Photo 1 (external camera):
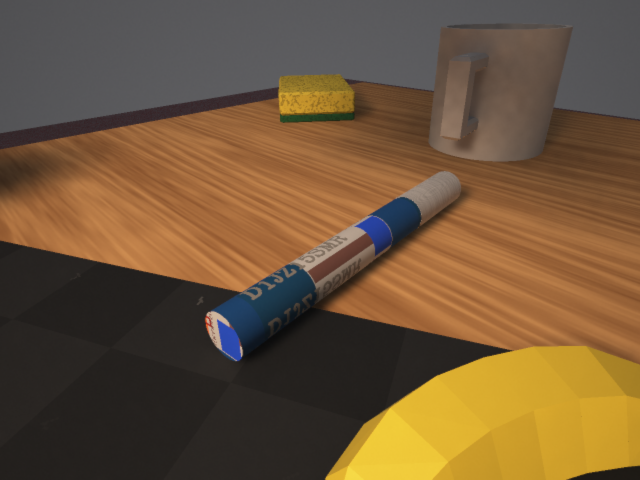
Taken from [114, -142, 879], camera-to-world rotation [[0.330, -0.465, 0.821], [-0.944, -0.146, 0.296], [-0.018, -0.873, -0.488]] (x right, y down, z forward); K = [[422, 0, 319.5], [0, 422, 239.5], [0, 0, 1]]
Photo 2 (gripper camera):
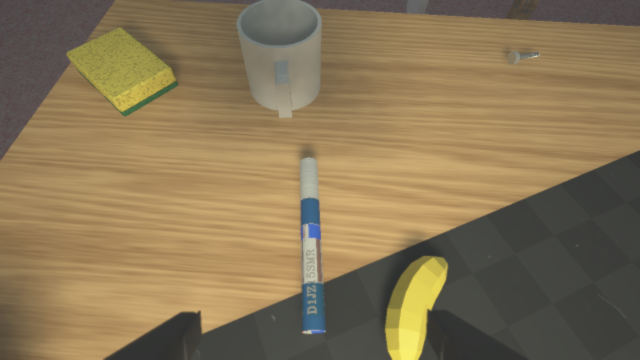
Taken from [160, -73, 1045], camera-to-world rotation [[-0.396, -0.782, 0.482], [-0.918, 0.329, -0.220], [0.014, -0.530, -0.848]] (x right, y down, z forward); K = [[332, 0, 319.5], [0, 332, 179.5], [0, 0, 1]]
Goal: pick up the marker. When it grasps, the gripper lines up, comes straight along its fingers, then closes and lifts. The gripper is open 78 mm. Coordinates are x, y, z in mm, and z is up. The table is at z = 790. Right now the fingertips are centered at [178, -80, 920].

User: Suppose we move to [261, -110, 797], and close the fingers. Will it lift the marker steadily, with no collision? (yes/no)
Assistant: yes

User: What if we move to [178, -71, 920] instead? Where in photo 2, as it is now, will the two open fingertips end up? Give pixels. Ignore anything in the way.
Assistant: [174, 336] and [402, 334]

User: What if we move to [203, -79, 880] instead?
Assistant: [212, 286] and [372, 285]
